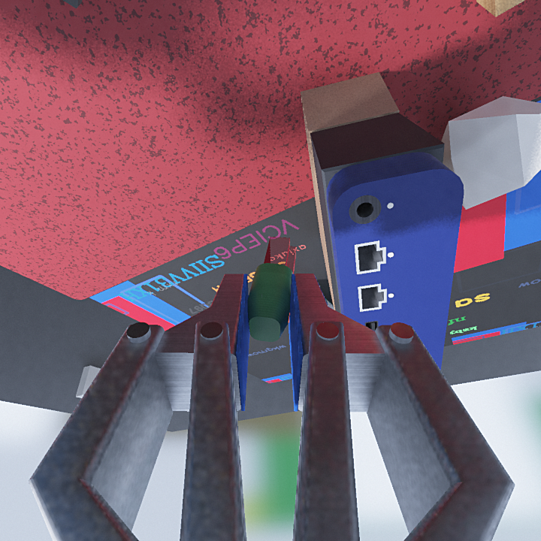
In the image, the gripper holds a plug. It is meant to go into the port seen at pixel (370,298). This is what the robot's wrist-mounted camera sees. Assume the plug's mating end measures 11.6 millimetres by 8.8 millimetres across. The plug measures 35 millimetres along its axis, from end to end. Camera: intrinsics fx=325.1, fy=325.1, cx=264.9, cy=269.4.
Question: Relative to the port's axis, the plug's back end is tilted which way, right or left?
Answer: Left

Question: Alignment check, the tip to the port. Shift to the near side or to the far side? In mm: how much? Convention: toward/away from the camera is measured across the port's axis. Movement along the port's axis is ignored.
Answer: Far side, 39.3 mm

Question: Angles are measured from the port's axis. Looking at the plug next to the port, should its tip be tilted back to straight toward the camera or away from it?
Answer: Its tip should be tilted back away from the camera.

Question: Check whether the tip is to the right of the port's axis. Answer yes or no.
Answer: No

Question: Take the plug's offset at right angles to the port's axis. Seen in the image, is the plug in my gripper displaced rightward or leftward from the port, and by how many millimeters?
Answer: Leftward, 29.3 mm

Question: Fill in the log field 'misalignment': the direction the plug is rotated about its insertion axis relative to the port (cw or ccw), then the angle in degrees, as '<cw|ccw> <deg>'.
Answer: cw 13
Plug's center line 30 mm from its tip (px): (267, 315)
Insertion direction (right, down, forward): [0.04, -0.59, 0.81]
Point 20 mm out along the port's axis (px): (382, 333)
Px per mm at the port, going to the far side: 1.8
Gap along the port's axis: 11.2 mm
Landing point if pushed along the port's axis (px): (279, 234)
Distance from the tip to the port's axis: 49.0 mm
